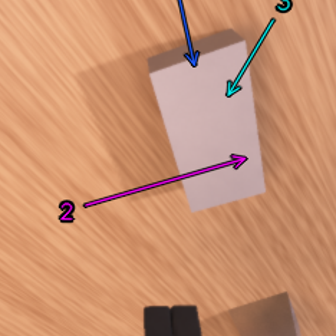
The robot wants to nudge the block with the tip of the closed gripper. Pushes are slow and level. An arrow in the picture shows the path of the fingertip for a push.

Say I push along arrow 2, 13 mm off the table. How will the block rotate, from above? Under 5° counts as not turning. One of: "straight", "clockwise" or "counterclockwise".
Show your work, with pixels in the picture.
The push goes from [85, 205] to [245, 158].
In the picture, it goes mostly right.
The center of mass is at [209, 128].
The push's line passes below the center of mass.
Pushing right, below the center of mass, turns it counterclockwise.
Answer: counterclockwise
